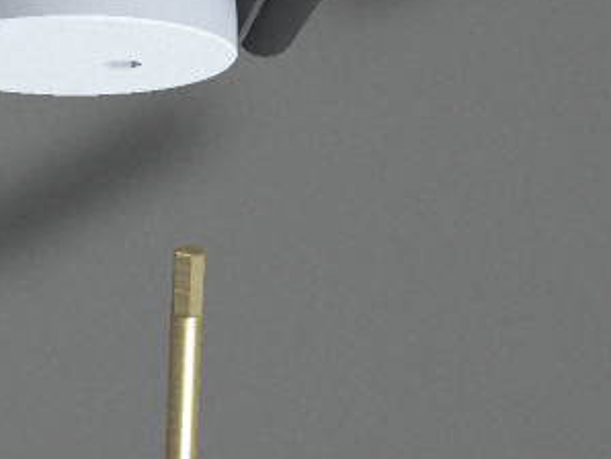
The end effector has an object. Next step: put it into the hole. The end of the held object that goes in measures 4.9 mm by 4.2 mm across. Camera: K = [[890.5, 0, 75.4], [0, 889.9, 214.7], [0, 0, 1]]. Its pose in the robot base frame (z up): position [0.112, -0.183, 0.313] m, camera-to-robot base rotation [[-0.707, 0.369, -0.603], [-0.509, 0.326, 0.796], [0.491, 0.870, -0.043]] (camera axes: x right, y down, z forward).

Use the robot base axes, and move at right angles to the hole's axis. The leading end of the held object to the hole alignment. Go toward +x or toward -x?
+x
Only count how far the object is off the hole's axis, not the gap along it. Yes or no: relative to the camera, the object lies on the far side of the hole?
Yes
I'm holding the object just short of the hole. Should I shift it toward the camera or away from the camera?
I should shift it toward the camera.
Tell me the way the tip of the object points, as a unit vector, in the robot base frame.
[-0.19, -0.53, -0.82]
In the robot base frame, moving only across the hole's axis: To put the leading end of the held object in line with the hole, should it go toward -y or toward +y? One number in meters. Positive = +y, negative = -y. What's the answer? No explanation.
-0.0046
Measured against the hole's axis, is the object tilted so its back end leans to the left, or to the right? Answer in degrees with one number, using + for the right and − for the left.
-2
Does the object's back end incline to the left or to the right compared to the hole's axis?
left
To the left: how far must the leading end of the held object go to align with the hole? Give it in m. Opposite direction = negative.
0.0094
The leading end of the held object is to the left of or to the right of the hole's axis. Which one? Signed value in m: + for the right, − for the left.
0.0094
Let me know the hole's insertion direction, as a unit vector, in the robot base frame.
[-0.41, -0.27, -0.87]
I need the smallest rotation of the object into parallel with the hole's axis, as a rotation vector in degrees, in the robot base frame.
[14, 10, -10]
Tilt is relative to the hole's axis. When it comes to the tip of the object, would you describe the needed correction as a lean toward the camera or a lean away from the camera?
Away
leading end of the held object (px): [188, 249]
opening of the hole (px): [122, 64]
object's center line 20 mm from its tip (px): [184, 372]
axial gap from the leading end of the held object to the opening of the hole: 0.0251 m
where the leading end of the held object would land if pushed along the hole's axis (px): [187, 83]
